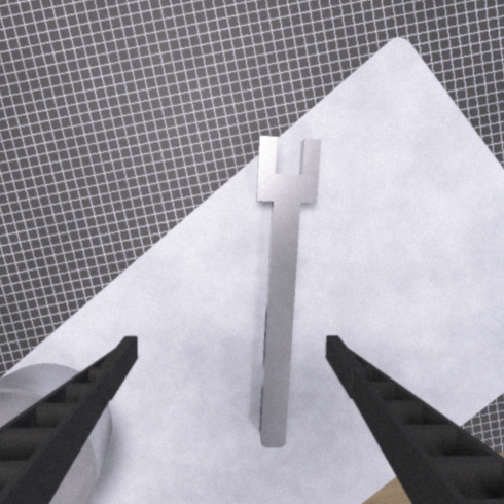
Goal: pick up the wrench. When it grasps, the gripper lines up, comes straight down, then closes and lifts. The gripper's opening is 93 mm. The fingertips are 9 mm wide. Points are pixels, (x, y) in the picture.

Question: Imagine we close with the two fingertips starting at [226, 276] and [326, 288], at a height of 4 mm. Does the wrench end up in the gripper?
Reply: Yes.
